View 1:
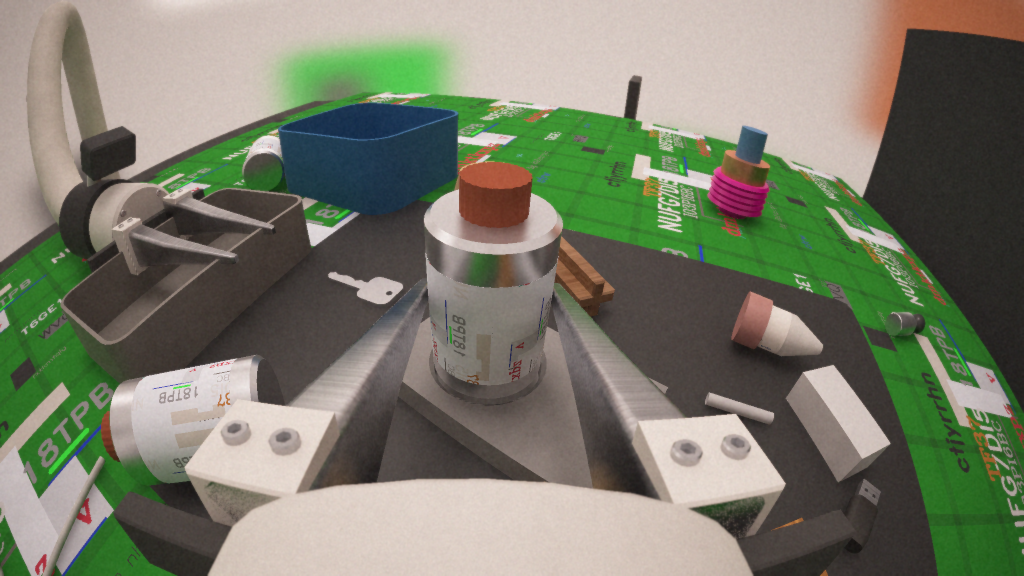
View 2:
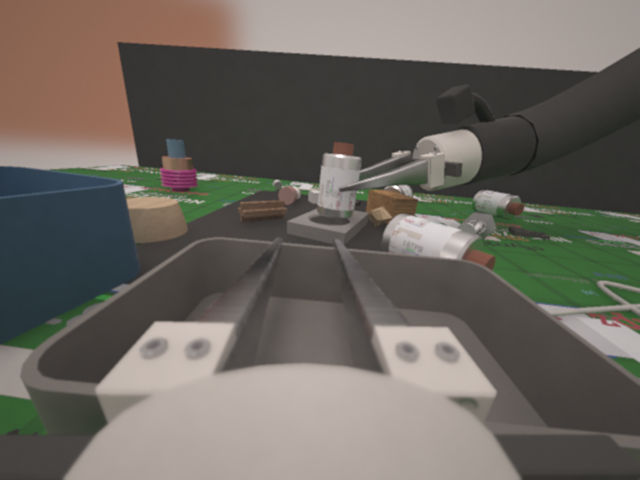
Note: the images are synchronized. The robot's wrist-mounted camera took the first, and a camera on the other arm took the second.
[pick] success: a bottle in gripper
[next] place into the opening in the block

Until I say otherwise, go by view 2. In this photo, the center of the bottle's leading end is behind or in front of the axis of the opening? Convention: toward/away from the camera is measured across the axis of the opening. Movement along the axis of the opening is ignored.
behind

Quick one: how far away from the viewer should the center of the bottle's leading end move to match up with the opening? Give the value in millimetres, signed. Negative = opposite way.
-2

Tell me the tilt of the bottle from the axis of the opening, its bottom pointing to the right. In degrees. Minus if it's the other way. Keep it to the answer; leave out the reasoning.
-1

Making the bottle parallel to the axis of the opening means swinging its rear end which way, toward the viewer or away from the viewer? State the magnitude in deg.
toward, 1 degree

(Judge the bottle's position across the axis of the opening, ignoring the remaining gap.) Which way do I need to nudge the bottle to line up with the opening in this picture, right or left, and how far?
Left, 6 mm

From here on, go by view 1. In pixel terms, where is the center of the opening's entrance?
(487, 359)

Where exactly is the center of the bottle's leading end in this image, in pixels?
(487, 359)

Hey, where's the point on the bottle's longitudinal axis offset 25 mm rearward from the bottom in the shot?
(489, 312)

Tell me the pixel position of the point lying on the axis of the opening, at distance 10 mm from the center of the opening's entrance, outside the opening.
(488, 341)

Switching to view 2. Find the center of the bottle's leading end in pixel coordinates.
(334, 214)

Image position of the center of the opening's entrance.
(328, 219)

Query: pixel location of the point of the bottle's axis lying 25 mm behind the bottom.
(337, 192)

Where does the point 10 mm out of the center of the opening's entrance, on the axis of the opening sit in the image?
(329, 211)

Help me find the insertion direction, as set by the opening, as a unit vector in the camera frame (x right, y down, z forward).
[-0.08, 0.93, 0.36]

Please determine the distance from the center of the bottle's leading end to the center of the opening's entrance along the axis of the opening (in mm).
6 mm

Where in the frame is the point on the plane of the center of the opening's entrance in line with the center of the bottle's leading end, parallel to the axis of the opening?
(334, 219)

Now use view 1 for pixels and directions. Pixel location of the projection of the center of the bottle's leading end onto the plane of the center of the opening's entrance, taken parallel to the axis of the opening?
(486, 370)
